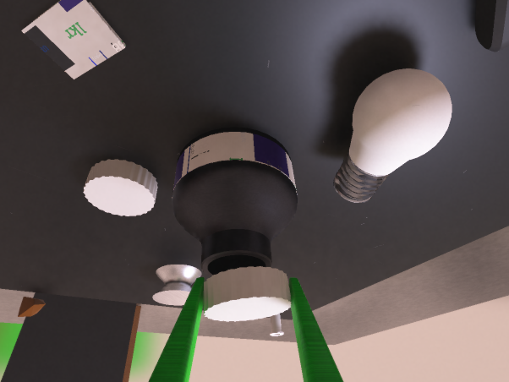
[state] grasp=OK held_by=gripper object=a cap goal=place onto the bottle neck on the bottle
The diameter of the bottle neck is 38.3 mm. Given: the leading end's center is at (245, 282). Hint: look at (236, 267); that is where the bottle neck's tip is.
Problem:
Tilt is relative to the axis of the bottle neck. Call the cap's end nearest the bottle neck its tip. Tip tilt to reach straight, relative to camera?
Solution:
2° away from the camera.
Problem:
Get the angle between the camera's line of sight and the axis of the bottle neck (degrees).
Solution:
66
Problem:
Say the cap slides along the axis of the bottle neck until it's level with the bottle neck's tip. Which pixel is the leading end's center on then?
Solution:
(245, 266)
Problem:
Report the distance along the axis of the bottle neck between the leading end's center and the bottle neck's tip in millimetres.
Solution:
9.0 mm
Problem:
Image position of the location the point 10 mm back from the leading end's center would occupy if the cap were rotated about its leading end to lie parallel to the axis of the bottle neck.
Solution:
(246, 302)
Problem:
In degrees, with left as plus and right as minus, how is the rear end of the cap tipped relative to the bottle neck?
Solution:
-3°
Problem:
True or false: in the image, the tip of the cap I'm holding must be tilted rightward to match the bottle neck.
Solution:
True
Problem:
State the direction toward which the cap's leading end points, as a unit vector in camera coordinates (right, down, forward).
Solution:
[-0.11, -0.83, 0.55]
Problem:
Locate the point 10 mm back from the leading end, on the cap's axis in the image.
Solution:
(247, 302)
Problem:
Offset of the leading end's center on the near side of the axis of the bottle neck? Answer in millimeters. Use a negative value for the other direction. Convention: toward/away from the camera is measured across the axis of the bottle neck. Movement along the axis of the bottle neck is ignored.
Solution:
1.6
